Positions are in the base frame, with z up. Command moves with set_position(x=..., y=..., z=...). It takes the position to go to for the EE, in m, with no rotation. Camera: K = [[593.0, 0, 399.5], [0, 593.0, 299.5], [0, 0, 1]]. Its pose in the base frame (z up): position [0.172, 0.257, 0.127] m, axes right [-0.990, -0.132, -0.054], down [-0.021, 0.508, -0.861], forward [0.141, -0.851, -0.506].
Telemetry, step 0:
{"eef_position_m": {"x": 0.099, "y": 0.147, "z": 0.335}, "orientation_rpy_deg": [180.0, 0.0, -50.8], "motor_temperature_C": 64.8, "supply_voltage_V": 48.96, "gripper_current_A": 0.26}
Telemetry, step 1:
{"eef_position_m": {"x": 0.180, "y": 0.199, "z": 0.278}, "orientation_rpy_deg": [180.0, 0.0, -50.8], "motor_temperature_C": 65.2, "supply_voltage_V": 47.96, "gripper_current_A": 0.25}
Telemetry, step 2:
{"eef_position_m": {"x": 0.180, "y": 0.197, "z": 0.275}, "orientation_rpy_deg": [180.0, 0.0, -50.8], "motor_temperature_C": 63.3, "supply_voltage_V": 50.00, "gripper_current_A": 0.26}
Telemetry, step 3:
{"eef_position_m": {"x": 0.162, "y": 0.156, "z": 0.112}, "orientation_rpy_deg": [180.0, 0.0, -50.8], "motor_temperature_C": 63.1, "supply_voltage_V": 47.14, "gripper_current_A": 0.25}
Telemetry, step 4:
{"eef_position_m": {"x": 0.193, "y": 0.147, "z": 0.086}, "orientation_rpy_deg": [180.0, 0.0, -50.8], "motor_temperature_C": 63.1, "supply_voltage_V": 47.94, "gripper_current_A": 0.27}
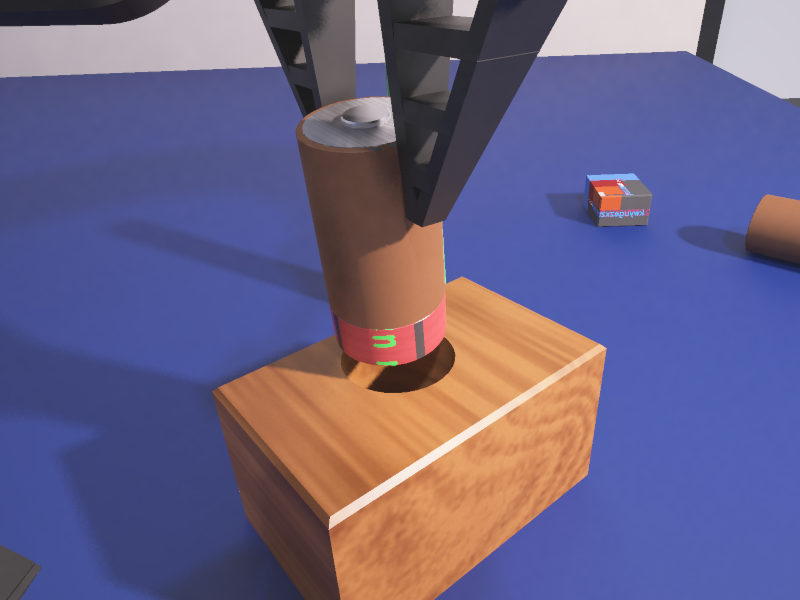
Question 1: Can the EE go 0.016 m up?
set_position(x=0.193, y=0.147, z=0.102)

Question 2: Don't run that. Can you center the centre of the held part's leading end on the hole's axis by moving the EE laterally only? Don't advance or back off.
set_position(x=0.192, y=0.148, z=0.086)
